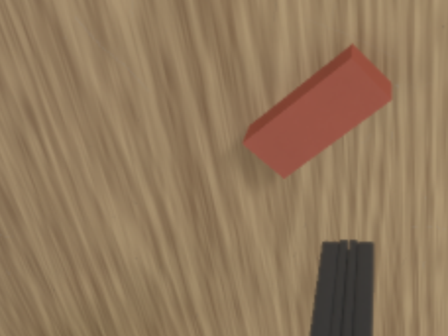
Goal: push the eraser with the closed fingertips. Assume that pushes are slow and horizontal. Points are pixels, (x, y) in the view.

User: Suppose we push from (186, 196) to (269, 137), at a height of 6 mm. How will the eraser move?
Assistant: It slides along with almost no turn.
